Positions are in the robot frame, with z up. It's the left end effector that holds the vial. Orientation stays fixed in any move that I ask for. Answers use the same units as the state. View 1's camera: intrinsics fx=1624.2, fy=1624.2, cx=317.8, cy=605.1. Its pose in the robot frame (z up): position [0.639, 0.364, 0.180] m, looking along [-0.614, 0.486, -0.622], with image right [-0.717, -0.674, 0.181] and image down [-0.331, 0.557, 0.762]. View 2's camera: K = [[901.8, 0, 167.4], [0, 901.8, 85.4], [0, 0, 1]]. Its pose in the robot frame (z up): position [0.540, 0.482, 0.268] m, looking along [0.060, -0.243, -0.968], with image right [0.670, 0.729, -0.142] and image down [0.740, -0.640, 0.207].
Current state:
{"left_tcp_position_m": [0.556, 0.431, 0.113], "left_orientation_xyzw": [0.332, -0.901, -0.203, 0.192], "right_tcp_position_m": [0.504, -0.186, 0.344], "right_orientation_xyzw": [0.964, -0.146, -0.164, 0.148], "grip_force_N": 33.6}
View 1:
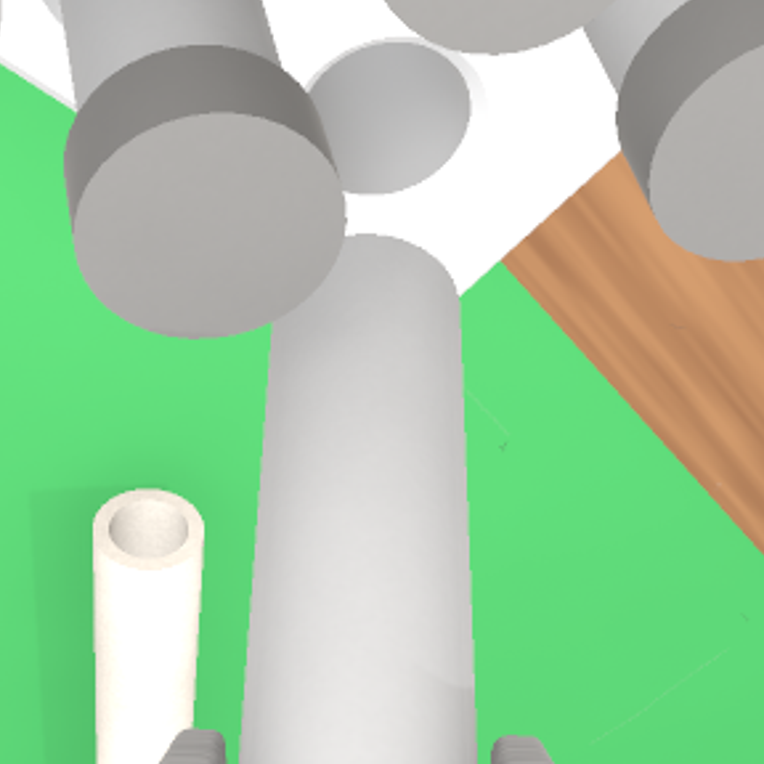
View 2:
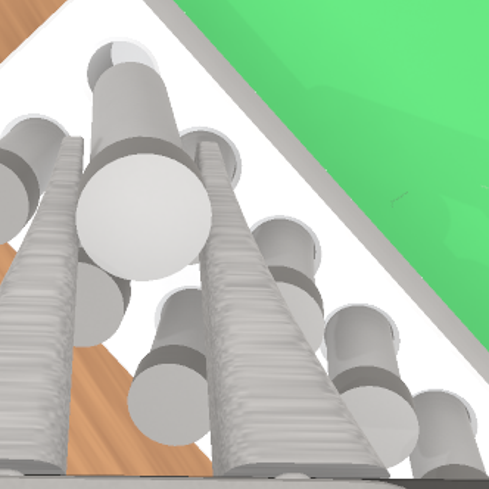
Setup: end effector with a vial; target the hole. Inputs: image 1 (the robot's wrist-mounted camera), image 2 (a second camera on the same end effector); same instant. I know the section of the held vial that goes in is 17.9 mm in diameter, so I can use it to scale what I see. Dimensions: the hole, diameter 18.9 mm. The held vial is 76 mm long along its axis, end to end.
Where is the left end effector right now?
[0.556, 0.431, 0.113]

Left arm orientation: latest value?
[0.332, -0.901, -0.203, 0.192]
